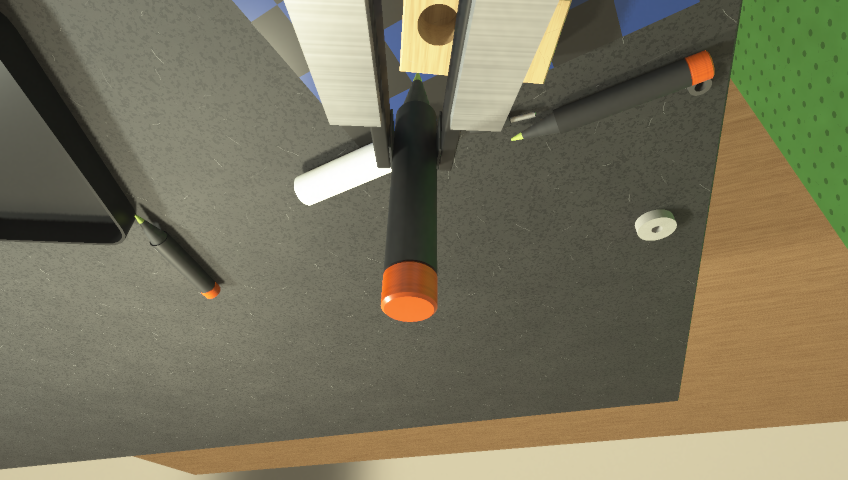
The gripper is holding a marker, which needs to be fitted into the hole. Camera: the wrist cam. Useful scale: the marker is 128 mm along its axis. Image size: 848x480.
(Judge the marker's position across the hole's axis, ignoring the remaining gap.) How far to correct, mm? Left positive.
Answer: -10.3 mm

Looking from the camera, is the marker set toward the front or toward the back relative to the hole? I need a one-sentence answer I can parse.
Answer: It is set toward the back.

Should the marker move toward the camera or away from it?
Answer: toward

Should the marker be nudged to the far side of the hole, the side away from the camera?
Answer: No
